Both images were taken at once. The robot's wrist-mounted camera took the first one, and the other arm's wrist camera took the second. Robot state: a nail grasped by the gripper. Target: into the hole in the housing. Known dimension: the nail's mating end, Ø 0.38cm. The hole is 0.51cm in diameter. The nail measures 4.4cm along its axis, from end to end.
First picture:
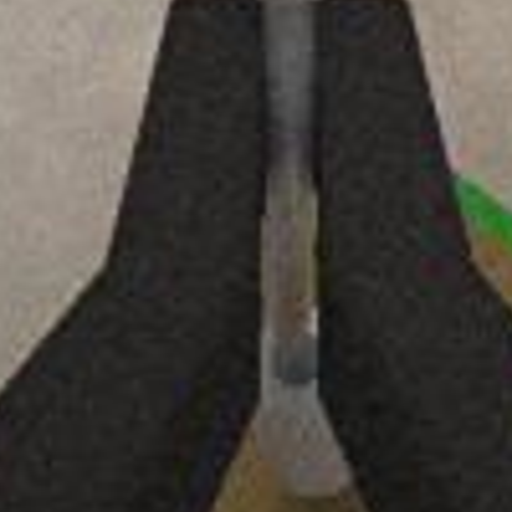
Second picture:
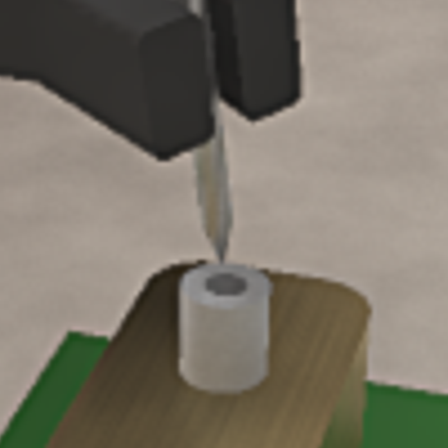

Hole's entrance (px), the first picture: [297, 358]
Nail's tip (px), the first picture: [289, 358]
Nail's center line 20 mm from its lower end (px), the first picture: [289, 191]
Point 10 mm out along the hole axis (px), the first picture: [279, 281]
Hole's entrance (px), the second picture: [226, 284]
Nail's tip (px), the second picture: [222, 260]
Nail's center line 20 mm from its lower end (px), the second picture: [203, 111]
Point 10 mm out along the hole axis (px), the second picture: [228, 207]
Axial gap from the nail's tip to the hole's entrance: 2.3 mm
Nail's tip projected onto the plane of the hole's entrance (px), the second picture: [221, 278]
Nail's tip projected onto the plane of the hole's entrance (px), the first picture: [293, 375]
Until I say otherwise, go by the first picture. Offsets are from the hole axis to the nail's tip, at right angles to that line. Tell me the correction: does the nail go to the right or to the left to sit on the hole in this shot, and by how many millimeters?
To the right, 0.7 millimeters
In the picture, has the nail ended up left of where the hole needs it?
Yes
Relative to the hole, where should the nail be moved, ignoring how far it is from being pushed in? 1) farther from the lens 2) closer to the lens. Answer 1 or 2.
1
